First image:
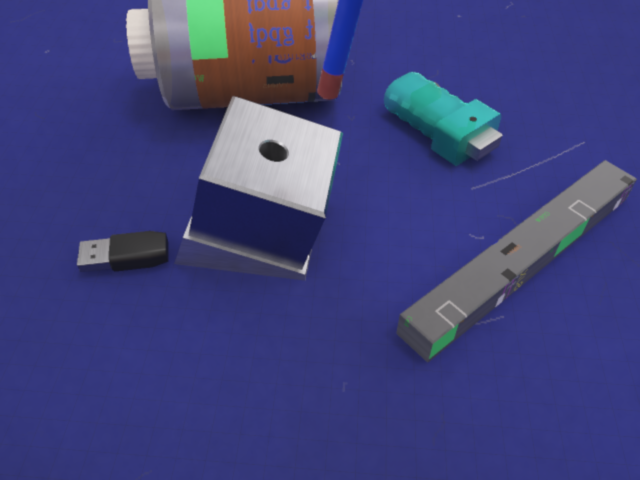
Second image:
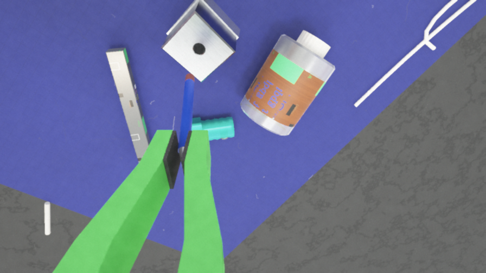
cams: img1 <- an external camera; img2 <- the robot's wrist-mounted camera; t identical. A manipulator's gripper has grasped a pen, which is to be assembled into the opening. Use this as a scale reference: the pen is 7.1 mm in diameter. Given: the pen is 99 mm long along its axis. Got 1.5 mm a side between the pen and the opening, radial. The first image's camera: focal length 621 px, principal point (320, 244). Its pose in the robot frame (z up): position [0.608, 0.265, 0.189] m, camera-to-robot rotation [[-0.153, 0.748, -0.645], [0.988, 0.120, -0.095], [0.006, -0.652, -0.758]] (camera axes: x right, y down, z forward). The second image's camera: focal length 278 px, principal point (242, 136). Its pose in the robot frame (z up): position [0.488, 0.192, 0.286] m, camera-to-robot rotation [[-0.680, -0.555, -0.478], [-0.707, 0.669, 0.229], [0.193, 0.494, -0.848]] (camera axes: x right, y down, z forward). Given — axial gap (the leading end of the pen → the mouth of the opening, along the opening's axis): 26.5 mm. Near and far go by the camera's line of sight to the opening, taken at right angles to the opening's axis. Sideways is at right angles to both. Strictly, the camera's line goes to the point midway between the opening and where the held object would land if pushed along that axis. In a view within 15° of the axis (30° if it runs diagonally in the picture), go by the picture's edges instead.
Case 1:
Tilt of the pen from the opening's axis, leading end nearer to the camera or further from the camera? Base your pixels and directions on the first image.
nearer
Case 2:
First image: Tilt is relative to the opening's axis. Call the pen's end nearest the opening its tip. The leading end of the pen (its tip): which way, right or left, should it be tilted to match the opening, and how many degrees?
Left, 5.2°
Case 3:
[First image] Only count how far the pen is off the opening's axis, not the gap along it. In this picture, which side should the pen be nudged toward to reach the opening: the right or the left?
It should be nudged toward the left.
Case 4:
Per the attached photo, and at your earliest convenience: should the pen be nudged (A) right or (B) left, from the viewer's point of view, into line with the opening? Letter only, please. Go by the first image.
B
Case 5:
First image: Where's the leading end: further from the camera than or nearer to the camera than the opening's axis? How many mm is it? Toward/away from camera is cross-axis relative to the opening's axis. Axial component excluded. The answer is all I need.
5.3 mm further
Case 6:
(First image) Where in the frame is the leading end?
(327, 95)
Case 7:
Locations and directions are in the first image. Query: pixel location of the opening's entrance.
(273, 150)
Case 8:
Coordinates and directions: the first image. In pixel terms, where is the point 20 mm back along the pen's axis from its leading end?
(340, 40)
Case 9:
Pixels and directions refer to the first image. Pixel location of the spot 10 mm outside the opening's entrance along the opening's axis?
(280, 130)
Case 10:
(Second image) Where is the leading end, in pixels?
(190, 76)
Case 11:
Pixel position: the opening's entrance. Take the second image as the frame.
(199, 49)
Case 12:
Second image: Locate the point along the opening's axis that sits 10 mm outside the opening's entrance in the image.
(197, 54)
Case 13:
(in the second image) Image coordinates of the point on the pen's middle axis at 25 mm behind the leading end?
(188, 93)
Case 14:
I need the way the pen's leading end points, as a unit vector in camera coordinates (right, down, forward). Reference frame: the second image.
[-0.11, -0.65, 0.75]
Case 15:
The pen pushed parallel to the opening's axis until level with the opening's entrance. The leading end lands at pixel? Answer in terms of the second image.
(194, 61)
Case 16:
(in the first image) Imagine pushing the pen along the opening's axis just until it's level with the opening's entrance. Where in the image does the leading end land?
(306, 151)
